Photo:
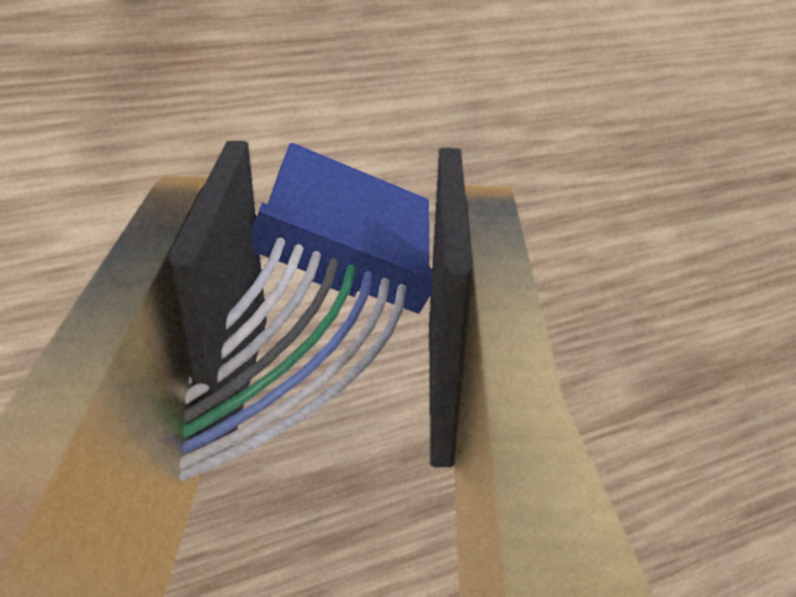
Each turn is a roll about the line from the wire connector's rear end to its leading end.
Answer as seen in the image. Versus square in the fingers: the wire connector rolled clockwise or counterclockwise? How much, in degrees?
Clockwise, 23 degrees

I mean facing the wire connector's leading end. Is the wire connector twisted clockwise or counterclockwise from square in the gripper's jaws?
Counterclockwise

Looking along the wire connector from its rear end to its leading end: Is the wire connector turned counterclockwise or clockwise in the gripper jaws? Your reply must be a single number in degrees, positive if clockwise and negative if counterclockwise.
23

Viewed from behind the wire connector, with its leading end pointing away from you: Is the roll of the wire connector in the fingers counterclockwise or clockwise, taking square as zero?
Clockwise
